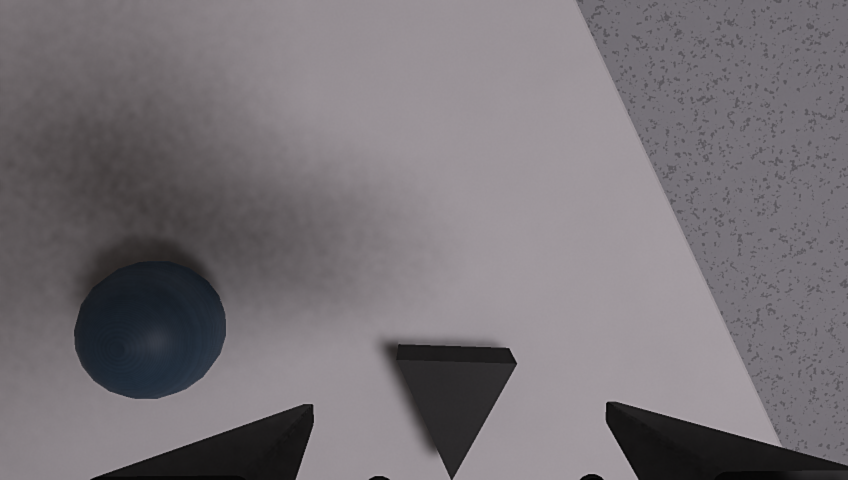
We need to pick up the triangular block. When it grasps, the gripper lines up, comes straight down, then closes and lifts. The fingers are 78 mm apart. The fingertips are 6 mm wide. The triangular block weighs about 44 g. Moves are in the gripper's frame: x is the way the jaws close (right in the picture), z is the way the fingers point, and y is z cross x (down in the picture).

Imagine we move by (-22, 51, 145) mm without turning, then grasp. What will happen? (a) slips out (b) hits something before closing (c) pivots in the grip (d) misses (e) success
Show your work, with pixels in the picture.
Open fingertips: (326, 391) and (472, 390)
Their height above the table: 6 mm
Way in: a finger hits the triangular block at (479, 400).
Answer: b
